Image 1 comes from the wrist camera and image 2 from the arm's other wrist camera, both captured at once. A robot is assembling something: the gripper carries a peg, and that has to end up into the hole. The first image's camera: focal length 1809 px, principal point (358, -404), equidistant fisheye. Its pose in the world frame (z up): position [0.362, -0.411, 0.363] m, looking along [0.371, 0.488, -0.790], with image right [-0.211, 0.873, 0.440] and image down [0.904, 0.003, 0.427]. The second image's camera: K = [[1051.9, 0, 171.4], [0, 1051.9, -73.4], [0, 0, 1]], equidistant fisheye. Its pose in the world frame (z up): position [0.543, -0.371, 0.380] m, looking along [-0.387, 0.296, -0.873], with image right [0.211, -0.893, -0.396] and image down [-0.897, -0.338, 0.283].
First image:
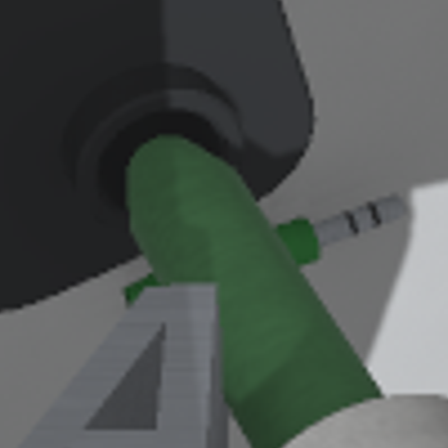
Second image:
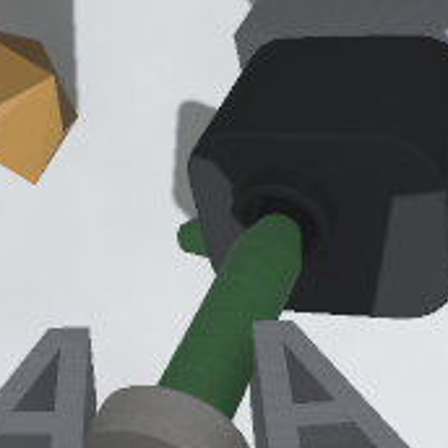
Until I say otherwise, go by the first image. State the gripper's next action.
It's lined up and straight, so push it straight in.
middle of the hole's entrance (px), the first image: (162, 166)
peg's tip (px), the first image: (162, 165)
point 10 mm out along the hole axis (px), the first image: (207, 241)
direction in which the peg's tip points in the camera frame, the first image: [-0.42, -0.32, 0.85]
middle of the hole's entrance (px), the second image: (279, 228)
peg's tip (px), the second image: (279, 230)
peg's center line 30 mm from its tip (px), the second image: (200, 391)
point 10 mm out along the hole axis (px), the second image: (256, 277)
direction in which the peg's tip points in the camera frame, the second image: [0.37, -0.40, 0.84]
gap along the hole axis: 0 mm
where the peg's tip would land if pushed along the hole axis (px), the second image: (279, 230)
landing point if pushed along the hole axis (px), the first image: (162, 164)

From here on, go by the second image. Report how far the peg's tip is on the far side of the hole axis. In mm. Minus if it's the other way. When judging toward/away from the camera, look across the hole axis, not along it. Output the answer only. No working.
0
